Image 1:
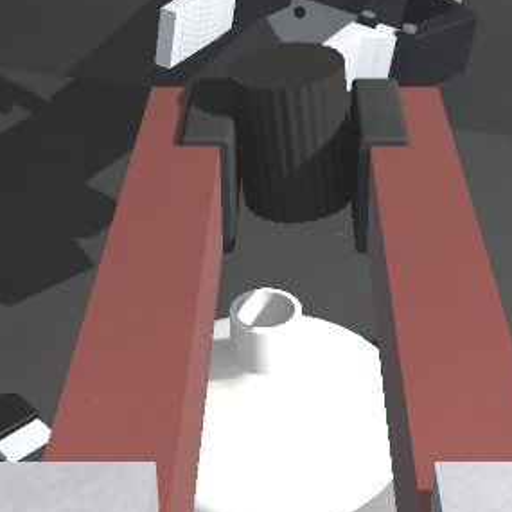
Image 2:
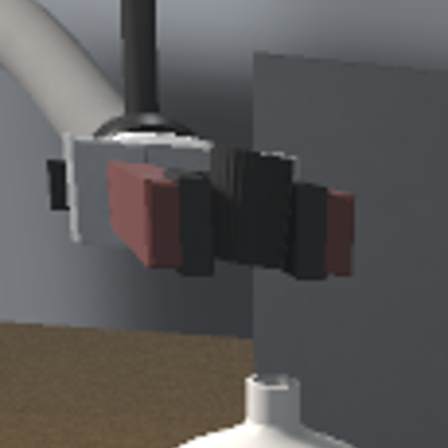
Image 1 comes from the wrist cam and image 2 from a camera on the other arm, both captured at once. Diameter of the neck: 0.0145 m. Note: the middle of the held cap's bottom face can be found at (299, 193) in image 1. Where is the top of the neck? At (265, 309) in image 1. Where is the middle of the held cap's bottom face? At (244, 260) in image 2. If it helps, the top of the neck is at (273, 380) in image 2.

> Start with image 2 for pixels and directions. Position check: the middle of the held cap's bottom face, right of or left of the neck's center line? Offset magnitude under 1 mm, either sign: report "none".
left

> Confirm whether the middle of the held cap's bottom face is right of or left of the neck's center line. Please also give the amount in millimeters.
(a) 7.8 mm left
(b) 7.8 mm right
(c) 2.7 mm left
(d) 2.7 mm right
a

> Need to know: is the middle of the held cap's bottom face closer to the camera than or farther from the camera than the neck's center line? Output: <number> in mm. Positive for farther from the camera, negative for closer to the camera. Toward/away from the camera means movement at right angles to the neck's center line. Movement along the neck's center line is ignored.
3.6

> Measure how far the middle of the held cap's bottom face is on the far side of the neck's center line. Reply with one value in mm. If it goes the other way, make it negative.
3.6

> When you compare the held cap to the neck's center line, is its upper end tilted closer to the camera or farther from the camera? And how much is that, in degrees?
farther, 1 degree

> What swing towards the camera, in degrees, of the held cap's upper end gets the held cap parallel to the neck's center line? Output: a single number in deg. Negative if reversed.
1

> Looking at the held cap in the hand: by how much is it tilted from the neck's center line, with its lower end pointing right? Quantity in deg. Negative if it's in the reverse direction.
-6

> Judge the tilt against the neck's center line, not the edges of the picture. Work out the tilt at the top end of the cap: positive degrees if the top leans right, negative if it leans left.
+6°
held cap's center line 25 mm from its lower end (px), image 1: (285, 68)
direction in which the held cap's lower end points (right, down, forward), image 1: [0.10, 0.90, 0.42]
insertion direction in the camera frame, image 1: [0.00, 0.90, 0.43]
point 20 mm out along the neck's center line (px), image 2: (274, 304)
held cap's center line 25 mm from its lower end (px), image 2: (253, 155)
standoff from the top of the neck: 30.0 mm
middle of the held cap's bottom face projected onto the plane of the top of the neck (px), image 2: (245, 376)
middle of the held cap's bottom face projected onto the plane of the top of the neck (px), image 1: (299, 325)

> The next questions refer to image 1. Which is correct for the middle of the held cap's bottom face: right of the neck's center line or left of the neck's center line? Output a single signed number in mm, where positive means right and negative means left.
6.7

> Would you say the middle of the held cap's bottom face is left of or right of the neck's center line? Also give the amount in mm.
right, 6.7 mm
